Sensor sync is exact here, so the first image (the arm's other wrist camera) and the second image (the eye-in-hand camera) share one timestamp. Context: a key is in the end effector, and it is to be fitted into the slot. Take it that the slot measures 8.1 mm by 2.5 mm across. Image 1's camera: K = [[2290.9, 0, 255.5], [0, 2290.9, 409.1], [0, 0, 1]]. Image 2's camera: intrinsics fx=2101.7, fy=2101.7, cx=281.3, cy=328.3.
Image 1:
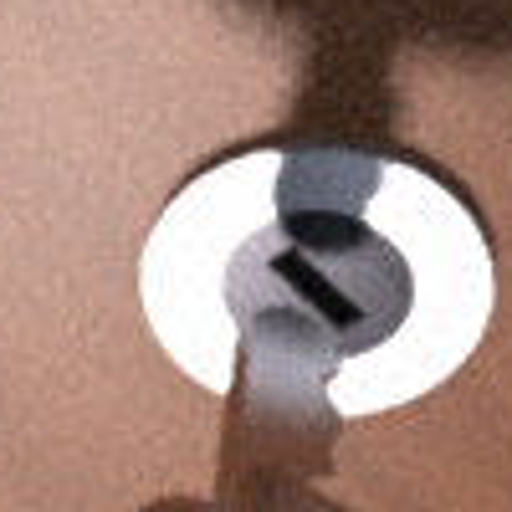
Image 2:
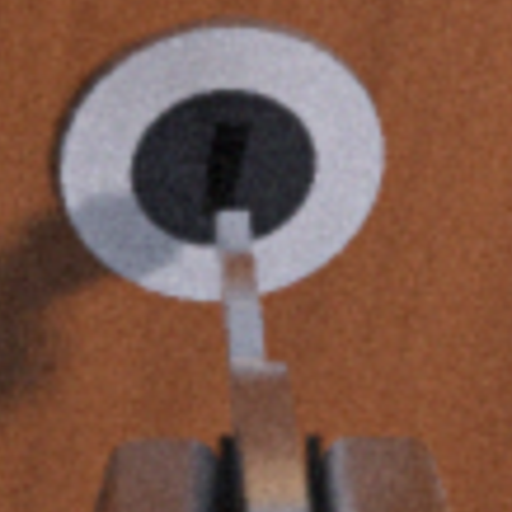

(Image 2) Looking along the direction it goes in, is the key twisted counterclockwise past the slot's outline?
Yes.
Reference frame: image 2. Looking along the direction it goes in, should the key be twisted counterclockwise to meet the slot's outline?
No.
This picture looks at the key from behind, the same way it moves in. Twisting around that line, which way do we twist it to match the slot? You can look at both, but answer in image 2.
Clockwise.
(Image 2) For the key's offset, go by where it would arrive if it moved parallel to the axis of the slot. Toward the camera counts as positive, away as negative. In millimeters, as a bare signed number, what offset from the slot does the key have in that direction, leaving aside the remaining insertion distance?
-1.8
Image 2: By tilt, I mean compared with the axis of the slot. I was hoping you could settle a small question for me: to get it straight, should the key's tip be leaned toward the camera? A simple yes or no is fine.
No
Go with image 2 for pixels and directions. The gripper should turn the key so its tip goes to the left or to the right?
So the tip goes to the left.
